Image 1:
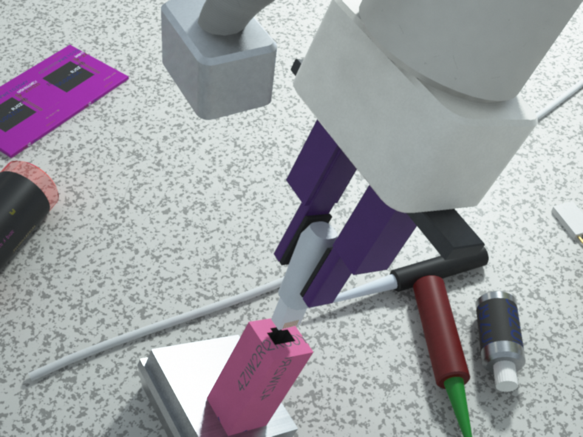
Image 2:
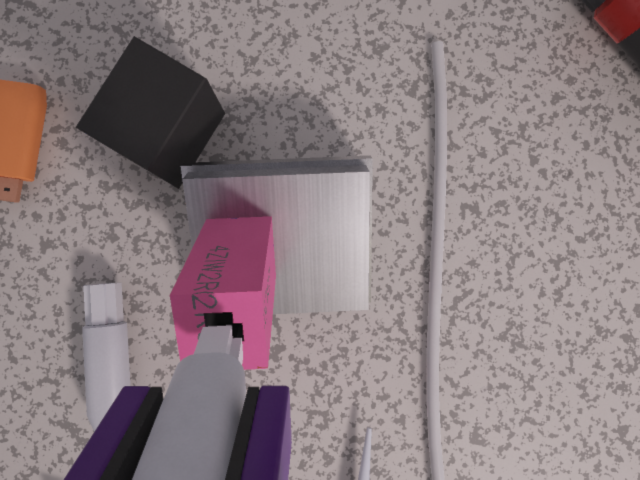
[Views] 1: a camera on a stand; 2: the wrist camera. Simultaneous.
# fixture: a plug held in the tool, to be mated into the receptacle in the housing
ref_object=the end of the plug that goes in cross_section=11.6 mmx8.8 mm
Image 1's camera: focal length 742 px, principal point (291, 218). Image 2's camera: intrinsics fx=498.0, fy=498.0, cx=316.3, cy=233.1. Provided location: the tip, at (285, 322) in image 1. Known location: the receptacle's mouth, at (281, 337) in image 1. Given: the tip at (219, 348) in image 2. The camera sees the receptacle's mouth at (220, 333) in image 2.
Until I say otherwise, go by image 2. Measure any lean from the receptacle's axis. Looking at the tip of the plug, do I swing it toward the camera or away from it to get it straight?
Toward
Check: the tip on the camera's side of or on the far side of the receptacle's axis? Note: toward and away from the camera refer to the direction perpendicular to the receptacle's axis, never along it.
camera's side
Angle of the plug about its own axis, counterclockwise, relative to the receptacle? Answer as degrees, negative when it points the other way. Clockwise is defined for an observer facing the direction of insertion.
-0.8
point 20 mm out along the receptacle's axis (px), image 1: (299, 305)
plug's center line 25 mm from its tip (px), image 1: (302, 281)
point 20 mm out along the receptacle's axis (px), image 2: (207, 385)
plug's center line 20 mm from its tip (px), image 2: (207, 396)
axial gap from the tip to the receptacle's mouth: 8.6 mm
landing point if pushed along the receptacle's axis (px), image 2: (224, 328)
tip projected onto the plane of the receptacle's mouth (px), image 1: (277, 335)
